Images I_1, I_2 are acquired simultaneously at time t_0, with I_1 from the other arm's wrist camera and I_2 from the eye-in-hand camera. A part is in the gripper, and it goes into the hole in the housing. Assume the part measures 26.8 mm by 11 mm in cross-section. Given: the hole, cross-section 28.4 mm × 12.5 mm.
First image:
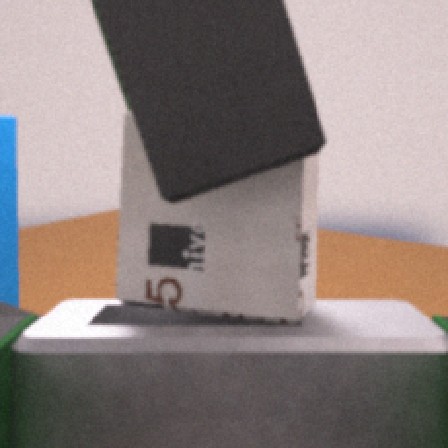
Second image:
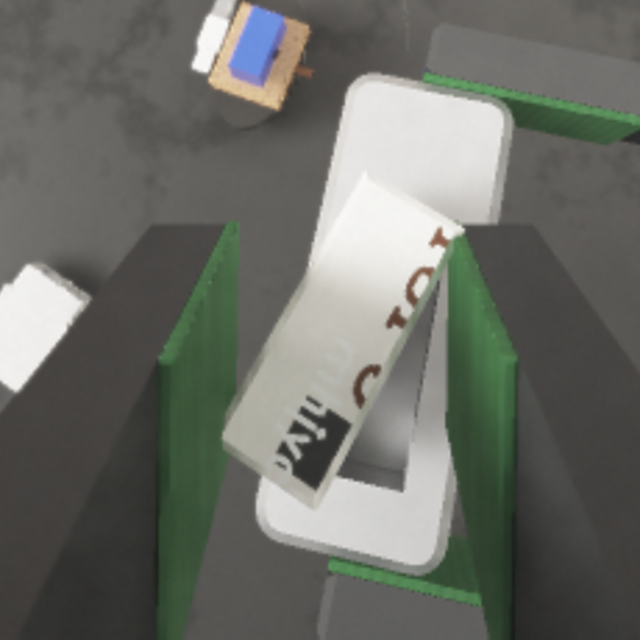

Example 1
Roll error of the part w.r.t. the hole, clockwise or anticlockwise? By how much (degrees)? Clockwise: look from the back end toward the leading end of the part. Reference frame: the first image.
clockwise, 18 degrees
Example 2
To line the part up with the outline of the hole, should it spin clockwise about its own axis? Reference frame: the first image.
no
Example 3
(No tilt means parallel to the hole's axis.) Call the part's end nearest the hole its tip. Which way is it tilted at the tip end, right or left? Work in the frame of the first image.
left
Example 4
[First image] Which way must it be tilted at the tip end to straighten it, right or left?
right
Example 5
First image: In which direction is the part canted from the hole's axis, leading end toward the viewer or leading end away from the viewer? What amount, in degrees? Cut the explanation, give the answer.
0 degrees
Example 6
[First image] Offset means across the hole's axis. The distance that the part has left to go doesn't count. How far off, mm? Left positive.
-3 mm
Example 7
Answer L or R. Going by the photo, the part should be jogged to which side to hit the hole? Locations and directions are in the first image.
L
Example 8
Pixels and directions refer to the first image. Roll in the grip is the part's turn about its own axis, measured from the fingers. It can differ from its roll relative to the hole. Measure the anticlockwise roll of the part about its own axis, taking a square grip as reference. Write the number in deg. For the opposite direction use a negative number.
-30
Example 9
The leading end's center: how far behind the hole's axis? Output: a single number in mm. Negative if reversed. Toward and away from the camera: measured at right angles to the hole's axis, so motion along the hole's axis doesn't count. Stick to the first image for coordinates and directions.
3
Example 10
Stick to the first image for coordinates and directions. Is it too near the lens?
No
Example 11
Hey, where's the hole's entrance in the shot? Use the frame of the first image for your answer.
(197, 314)
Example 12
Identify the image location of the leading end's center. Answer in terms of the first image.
(216, 305)
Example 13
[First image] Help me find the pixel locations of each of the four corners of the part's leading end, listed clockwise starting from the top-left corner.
(122, 303), (152, 290), (308, 308), (294, 324)
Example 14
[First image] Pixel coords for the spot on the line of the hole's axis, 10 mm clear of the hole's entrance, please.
(197, 242)
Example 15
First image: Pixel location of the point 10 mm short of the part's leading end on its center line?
(219, 236)
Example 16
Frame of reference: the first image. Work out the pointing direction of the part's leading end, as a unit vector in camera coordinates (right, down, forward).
[-0.04, 1.00, -0.04]
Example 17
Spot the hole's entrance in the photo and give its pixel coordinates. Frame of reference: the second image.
(375, 348)
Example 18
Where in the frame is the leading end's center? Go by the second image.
(358, 321)
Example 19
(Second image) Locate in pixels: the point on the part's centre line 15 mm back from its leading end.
(350, 325)
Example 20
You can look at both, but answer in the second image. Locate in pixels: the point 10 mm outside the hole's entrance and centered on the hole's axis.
(371, 357)
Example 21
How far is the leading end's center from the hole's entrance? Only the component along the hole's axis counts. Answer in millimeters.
1 mm
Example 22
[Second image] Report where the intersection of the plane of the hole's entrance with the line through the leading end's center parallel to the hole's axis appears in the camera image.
(358, 320)
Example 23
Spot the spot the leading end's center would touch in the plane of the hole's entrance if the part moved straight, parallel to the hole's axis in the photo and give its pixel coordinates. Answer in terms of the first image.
(216, 309)
